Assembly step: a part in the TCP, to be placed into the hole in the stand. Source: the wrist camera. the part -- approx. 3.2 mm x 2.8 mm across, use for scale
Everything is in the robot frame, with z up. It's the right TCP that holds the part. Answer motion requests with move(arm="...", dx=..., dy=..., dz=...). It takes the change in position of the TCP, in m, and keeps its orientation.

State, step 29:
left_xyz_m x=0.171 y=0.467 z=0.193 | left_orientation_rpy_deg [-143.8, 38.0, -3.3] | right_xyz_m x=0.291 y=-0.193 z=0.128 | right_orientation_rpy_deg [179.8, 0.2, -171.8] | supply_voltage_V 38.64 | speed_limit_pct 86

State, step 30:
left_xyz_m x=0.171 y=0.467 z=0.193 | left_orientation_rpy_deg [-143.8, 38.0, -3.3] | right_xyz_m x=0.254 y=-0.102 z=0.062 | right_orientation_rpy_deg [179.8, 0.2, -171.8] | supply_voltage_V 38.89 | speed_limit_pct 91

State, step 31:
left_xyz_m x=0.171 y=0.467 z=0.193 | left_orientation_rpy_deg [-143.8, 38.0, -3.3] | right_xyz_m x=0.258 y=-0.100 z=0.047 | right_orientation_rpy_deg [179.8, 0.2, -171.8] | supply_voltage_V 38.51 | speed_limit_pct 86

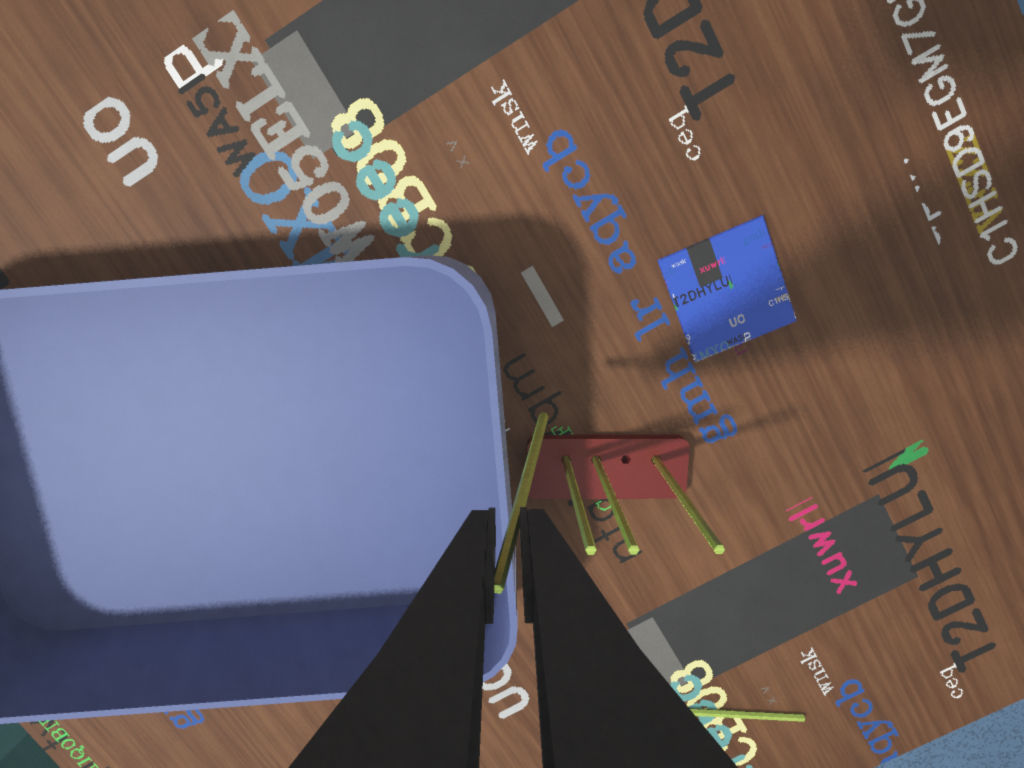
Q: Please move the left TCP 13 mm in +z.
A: move(arm="left", dx=0.000, dy=0.000, dz=0.013)

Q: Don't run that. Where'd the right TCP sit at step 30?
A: x=0.254 y=-0.102 z=0.062
